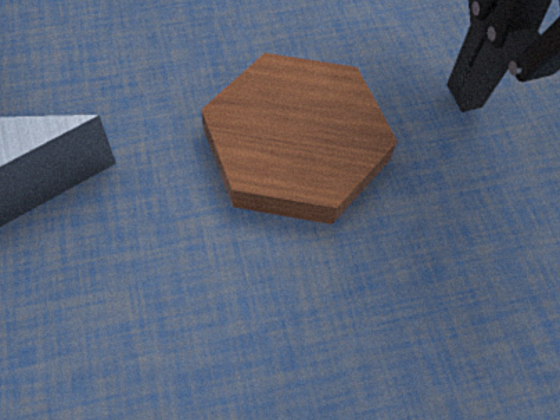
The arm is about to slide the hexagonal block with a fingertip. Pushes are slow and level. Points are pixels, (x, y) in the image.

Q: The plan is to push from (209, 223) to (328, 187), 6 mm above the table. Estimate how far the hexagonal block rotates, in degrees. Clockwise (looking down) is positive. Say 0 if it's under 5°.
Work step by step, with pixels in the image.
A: In the image, it goes mostly right.
The center of mass is at (296, 134).
The push's line passes below the center of mass.
Pushing right, below the center of mass, turns it counterclockwise.
Answer: -34
